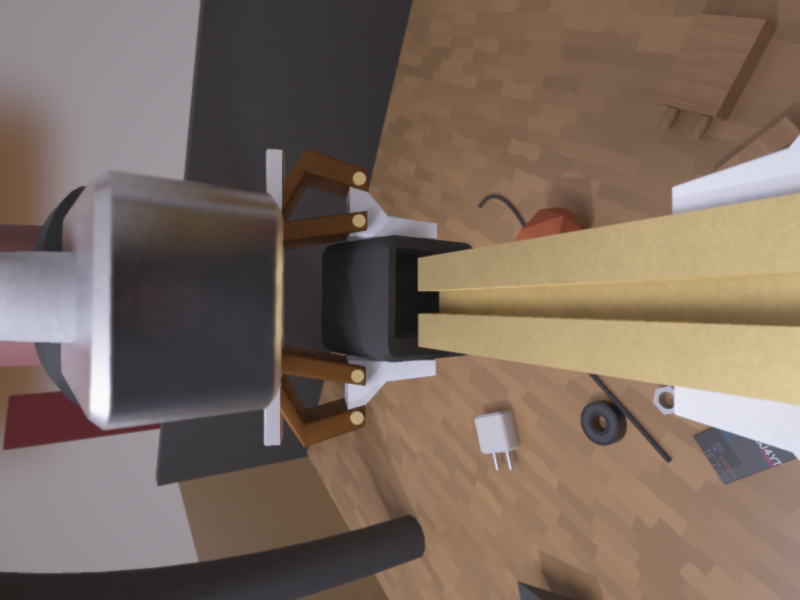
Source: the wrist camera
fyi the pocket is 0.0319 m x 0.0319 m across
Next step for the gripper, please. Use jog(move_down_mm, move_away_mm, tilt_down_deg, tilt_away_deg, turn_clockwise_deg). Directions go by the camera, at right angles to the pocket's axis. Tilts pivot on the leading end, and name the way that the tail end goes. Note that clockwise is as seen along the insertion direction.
jog(-2.9, -1.7, 1, 12, 0)
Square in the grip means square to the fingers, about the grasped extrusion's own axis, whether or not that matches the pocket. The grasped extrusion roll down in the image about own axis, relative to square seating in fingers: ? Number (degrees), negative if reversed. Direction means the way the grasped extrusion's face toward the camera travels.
0
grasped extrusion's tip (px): (455, 302)
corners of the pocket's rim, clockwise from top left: (395, 247), (460, 253), (459, 335), (395, 338)
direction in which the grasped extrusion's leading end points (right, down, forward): [-0.45, 0.01, 0.89]
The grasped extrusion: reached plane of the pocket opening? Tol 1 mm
no
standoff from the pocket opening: 11.8 mm
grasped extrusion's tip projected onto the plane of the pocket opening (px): (432, 301)
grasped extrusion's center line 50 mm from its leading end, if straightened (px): (585, 304)
